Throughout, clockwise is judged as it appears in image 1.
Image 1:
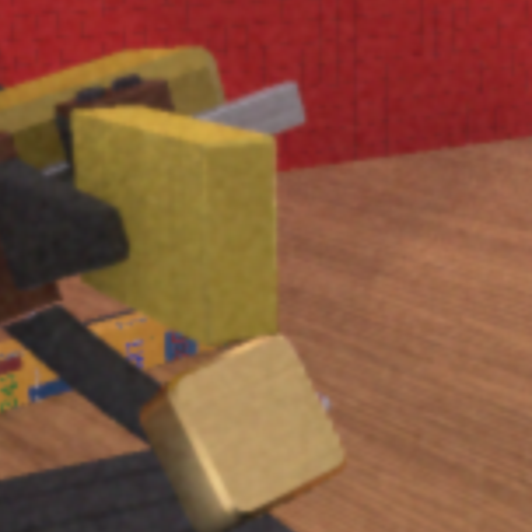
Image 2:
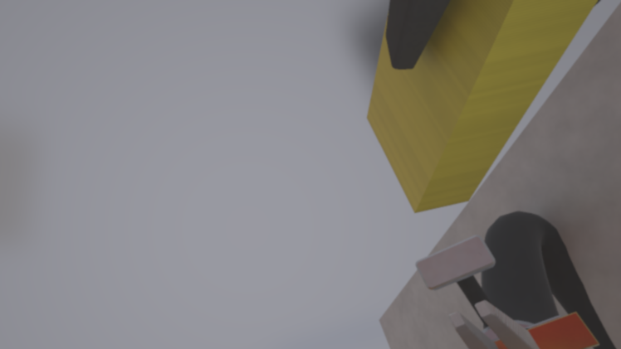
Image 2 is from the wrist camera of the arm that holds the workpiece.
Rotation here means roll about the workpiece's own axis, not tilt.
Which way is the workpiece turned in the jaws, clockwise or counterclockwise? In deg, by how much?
Clockwise, 12 degrees

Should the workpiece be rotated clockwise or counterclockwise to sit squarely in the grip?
Counterclockwise
